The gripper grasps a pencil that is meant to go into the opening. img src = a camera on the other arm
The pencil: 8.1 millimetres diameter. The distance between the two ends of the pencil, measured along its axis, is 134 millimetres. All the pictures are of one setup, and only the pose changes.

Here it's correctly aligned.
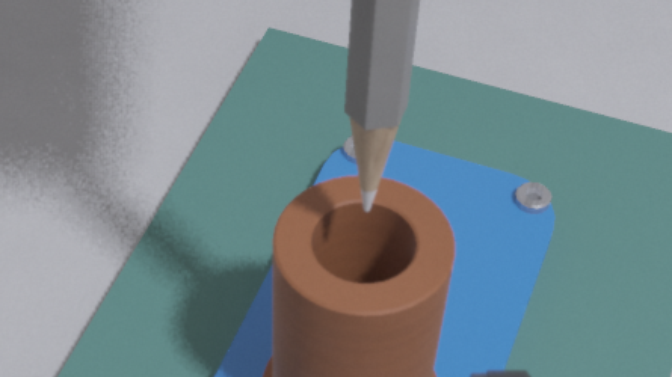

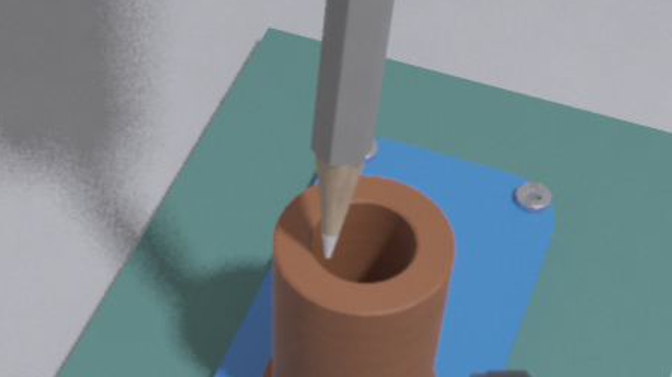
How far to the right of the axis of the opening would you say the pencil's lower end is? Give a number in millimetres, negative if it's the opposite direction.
-5

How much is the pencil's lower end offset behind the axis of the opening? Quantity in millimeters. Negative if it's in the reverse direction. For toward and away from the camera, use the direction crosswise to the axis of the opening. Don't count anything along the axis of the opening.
-5

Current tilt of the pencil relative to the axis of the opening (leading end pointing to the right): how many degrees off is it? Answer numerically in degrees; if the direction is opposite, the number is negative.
-3
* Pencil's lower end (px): [327, 256]
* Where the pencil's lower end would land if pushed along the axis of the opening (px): [327, 262]

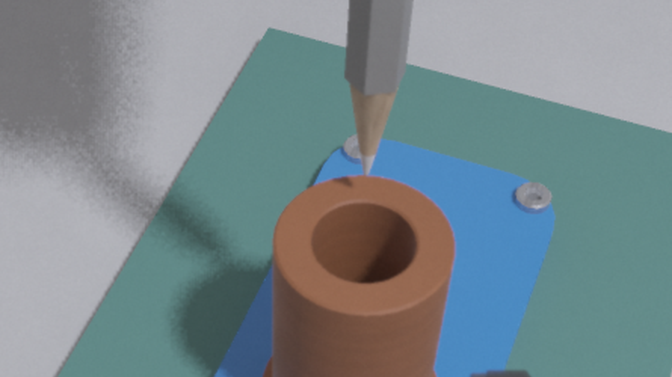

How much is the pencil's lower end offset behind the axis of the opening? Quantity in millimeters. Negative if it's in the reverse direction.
9

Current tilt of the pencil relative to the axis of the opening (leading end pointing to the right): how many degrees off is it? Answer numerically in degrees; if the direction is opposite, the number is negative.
0
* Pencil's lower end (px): [366, 173]
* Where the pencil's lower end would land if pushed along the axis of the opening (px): [364, 195]

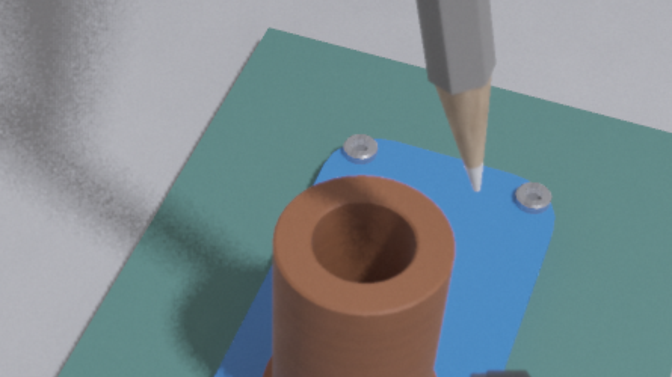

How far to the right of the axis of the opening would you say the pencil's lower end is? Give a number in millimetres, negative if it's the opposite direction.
14

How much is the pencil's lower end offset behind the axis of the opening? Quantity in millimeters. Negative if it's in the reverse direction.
-3

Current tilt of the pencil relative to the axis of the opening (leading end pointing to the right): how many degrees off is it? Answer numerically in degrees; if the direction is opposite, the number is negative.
13
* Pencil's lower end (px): [476, 189]
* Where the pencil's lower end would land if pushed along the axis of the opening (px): [460, 271]

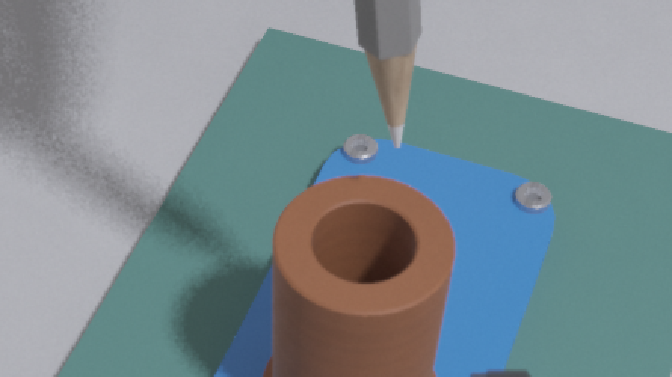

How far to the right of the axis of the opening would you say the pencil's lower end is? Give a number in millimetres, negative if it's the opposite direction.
3

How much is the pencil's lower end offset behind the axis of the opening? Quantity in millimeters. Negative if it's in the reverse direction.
7

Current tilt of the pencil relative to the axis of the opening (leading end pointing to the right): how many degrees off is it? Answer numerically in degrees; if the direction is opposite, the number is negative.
7
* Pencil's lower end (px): [397, 145]
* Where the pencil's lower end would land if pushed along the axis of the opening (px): [390, 204]

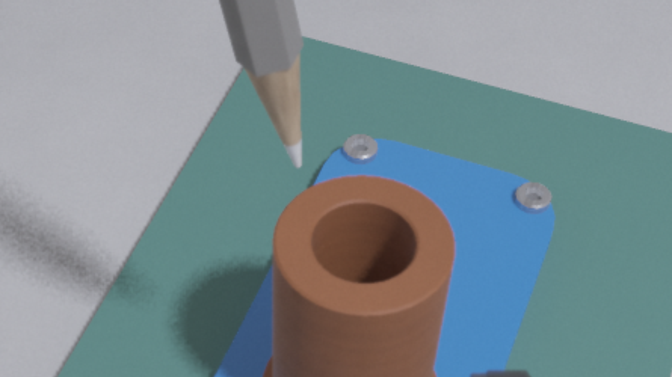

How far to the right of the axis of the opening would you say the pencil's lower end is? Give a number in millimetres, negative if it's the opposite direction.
-10

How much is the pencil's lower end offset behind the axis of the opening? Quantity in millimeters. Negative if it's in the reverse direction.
-4

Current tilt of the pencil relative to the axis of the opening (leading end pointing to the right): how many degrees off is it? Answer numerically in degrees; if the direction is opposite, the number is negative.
11
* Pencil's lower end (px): [298, 165]
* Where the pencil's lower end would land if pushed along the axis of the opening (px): [295, 260]

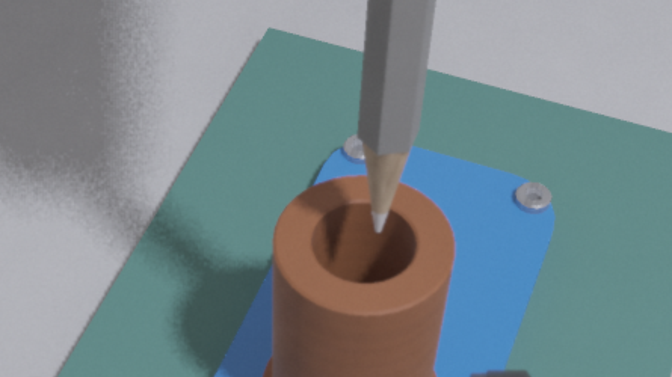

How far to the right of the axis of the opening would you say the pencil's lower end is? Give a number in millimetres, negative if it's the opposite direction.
2

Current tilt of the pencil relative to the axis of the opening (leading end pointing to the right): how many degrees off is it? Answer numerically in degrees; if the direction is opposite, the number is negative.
0
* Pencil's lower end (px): [378, 230]
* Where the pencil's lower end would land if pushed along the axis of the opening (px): [376, 240]
